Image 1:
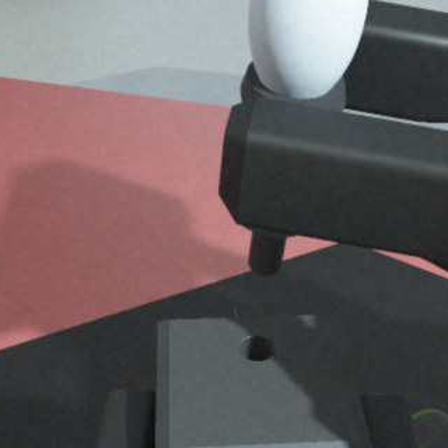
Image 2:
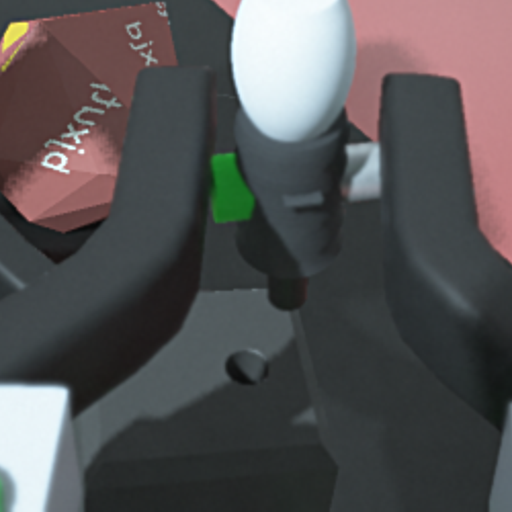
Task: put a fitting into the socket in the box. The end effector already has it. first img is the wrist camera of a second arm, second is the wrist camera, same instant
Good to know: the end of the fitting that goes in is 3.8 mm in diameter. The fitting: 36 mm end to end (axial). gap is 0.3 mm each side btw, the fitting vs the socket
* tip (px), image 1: [264, 264]
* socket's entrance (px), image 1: [257, 347]
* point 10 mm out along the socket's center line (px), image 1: [259, 280]
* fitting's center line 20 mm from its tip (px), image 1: [290, 108]
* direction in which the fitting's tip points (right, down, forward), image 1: [-0.11, 0.67, 0.73]
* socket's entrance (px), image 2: [247, 366]
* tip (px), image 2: [287, 295]
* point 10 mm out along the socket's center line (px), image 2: [258, 292]
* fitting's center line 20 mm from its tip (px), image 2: [291, 141]
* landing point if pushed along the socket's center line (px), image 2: [274, 370]
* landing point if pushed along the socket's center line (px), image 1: [262, 332]

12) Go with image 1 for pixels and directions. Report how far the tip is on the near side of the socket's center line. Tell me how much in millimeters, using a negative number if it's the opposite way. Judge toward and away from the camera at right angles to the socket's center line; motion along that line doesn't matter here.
-2.7

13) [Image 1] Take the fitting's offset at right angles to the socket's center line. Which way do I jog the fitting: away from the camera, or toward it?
toward

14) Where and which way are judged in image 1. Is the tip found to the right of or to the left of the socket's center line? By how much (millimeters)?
0.5 mm right

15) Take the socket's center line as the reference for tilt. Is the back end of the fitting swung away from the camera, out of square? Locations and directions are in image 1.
No

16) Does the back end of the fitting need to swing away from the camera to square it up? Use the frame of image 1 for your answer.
Yes

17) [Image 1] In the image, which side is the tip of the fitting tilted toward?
Left

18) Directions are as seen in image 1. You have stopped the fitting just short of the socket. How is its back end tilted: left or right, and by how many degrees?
Right, 5°

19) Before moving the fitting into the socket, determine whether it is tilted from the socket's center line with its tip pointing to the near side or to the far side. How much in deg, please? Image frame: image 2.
7 degrees to the far side

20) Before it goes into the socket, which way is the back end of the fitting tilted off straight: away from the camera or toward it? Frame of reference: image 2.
The back end is tilted 7° toward the camera.
